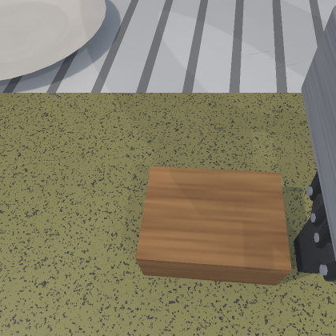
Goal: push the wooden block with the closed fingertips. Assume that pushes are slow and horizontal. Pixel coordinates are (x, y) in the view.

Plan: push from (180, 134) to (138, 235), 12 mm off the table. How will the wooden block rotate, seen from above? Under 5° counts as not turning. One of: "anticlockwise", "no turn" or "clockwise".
anticlockwise
